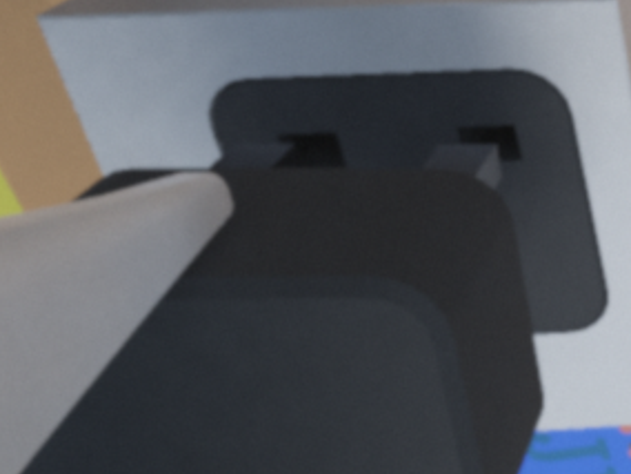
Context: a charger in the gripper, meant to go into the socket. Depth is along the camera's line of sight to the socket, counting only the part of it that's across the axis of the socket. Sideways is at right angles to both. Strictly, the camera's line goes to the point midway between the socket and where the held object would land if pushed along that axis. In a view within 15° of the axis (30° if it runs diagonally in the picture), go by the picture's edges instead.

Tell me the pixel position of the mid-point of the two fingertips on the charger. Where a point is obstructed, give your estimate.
(264, 366)
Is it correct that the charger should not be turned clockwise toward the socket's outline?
Yes
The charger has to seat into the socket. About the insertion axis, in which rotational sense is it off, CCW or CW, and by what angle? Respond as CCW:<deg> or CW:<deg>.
CW:3
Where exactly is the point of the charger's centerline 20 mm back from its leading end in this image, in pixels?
(328, 317)
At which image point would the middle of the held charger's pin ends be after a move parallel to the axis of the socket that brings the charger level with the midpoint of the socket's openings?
(428, 177)
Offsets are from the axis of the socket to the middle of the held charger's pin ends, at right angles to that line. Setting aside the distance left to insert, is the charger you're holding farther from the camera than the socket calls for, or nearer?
Nearer
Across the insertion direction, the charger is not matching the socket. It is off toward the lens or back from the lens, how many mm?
Toward the lens, 5.4 mm.
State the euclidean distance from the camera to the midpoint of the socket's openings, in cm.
18.4 cm
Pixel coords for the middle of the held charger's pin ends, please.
(389, 232)
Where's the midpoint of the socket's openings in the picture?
(420, 214)
